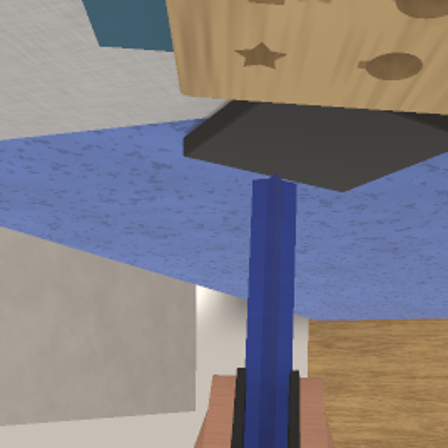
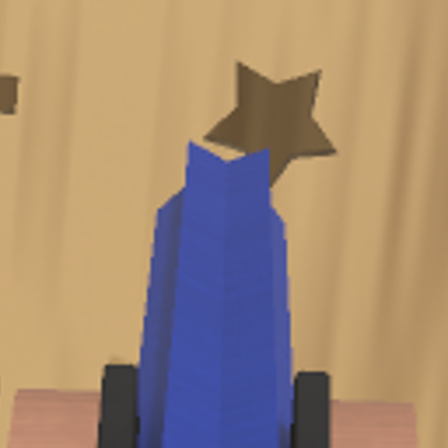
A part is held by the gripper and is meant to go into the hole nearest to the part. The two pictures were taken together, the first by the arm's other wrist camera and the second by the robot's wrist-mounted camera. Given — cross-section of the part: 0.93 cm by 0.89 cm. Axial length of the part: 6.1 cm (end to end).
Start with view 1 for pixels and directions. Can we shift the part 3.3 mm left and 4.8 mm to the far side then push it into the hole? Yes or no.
No. Swing the part's rear end 14° to the far side, pivoting on its tip. Then make that move, and guide it straight in.
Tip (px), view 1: x=274, y=184
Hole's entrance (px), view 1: x=260, y=56
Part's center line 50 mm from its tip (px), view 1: x=266, y=416
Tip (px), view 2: x=223, y=195
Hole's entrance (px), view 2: x=272, y=124
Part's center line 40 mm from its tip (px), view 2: x=216, y=404
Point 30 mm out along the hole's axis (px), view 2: x=272, y=131
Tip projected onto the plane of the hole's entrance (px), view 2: x=230, y=179
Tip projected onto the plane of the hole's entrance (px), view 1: x=276, y=45
